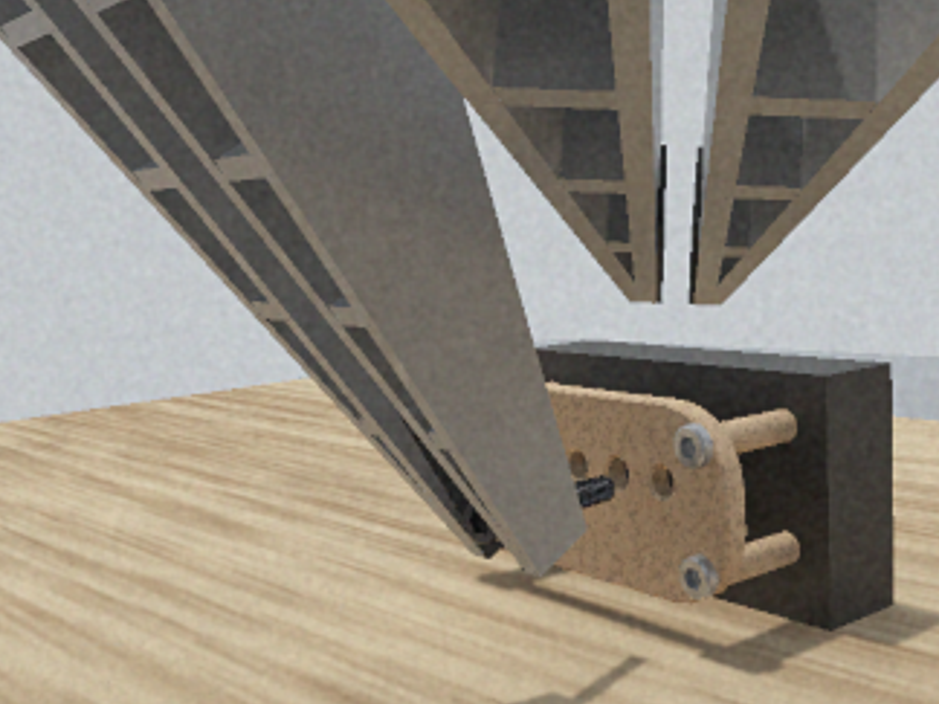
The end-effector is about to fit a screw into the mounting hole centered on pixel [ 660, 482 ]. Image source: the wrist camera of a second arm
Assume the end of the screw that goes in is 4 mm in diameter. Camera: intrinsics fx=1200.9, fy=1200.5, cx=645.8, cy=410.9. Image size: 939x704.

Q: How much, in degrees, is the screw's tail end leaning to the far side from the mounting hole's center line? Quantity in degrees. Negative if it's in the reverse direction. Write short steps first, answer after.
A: Leading end at [604, 488]
20 mm back along its center line: [524, 509]
If it were straight, that would be at [492, 516]
The difference has a component of 26.5 px to the near side
At about 4.21 px/mm, that's 26.5 / 4.21 = 6.3 mm
Its tail end leans asin(6.3 / 20) = 18° that way, so its leading end points to the far side
Final answer: -18

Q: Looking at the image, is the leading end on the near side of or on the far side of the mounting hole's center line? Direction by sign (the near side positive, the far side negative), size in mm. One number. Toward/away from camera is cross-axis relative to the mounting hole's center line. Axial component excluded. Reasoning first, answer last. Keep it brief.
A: Leading end at [604, 488], mounting hole at [660, 482]
Gap along the axis ≈ 7.4 mm
Pushed straight in, it lands at [641, 479]
Its miss has a component of 17.6 px to the far side
Scale that way ≈ 4.38 px/mm
Offset = 17.6 / 4.38 = 4.0 mm
Final answer: -4.0

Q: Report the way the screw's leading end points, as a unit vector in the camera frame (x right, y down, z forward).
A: [0.50, -0.08, 0.86]

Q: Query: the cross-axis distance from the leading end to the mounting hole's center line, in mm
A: 4.2
